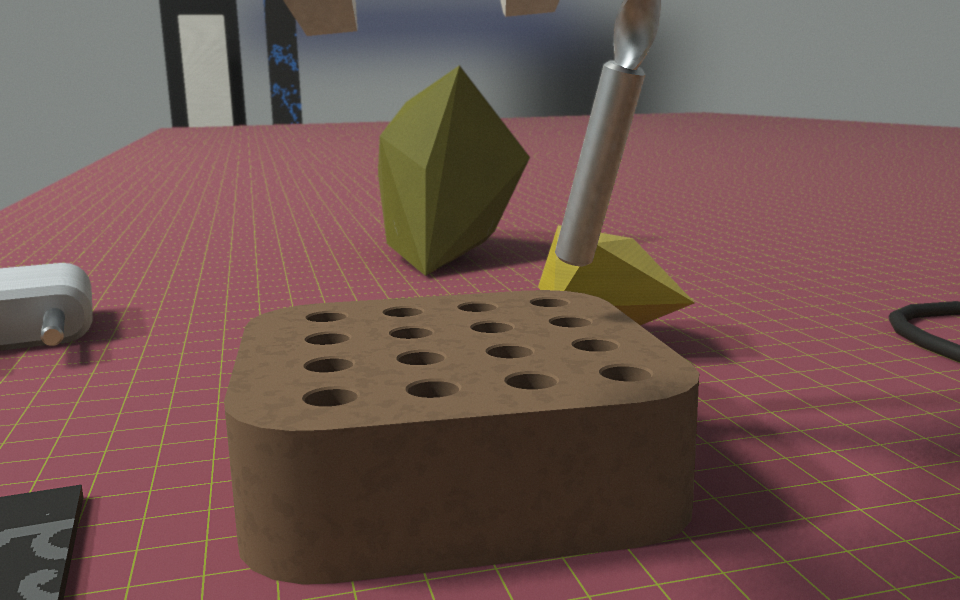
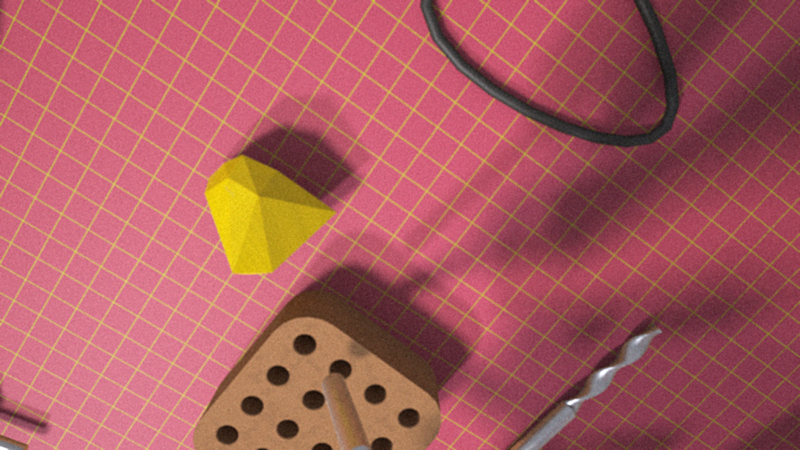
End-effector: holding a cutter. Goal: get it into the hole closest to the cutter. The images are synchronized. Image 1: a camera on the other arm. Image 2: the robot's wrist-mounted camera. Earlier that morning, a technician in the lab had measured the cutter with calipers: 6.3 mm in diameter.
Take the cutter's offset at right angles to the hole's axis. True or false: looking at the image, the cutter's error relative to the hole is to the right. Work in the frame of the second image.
False

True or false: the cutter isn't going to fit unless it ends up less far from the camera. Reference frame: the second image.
False

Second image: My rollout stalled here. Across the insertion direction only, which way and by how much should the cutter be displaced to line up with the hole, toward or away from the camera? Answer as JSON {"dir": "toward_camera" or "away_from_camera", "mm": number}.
{"dir": "away_from_camera", "mm": 2}

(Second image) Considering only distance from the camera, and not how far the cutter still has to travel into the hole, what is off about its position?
It is too close to the camera

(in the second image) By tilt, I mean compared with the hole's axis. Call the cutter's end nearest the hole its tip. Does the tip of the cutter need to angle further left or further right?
Further right

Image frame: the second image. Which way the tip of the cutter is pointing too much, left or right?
It points too much to the left.
